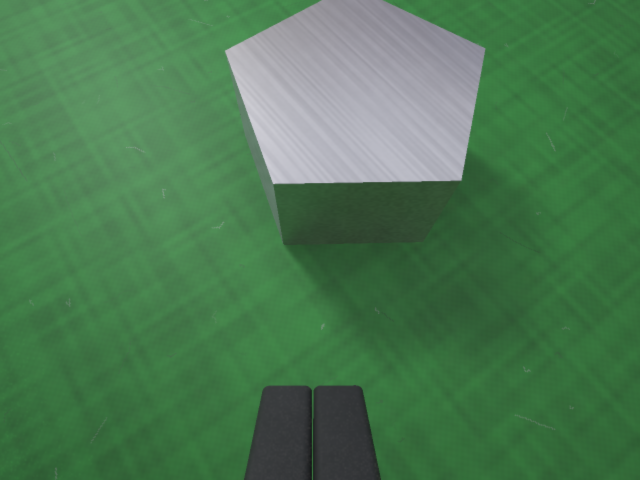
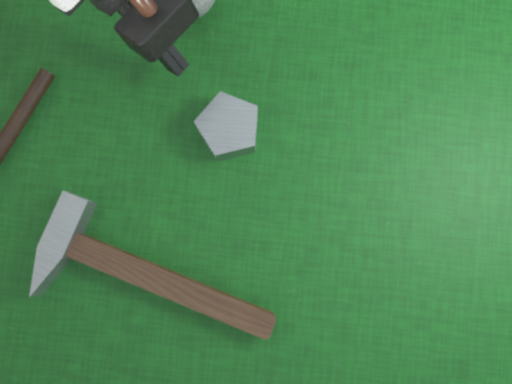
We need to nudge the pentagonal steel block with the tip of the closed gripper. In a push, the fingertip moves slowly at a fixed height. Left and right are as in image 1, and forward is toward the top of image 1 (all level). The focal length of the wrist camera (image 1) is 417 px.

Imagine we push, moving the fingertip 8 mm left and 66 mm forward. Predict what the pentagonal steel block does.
It slides, and turns clockwise by about 20° (seen from above).

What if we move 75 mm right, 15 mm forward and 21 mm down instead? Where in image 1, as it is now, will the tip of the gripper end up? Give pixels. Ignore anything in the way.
[628, 365]
